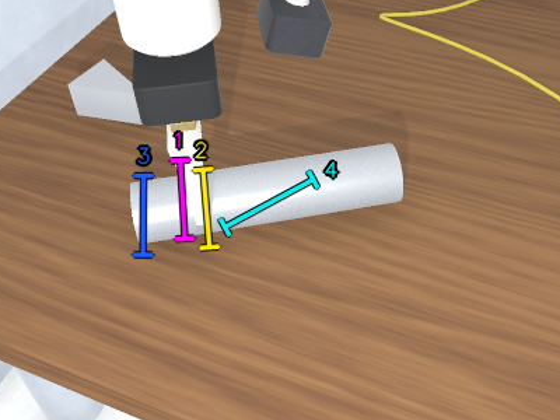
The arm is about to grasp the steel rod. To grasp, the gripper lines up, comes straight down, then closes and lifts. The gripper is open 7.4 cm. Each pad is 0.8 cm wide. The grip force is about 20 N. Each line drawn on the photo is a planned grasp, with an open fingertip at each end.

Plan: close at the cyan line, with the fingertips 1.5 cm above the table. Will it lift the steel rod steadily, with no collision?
No.
